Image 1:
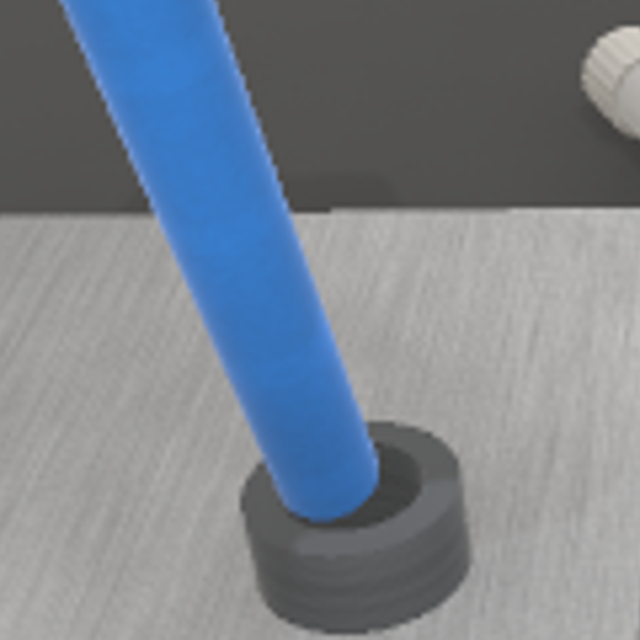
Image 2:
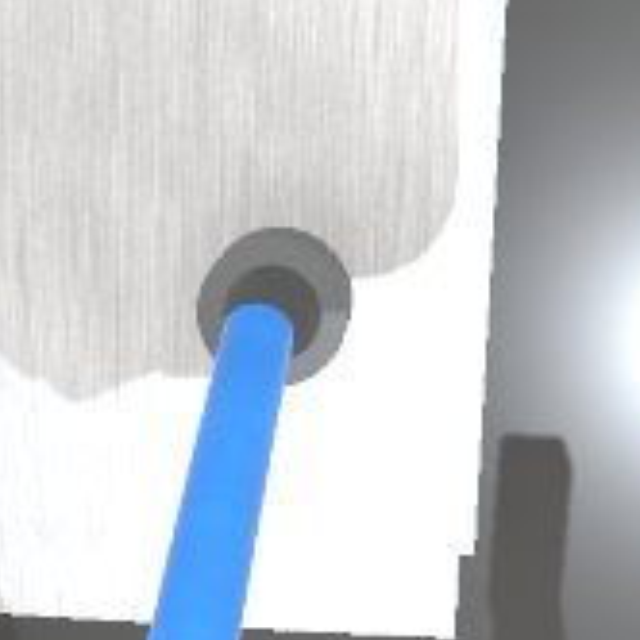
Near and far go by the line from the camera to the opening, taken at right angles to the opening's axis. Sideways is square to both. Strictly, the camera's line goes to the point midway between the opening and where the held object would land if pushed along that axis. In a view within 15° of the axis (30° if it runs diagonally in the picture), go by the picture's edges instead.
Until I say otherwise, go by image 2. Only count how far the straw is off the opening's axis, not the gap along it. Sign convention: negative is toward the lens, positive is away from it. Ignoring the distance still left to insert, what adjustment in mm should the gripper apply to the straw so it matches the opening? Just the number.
-2.0
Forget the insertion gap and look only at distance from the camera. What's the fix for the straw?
Move it toward the camera.
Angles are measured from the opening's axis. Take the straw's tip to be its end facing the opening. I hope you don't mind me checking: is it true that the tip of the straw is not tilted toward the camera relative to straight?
No
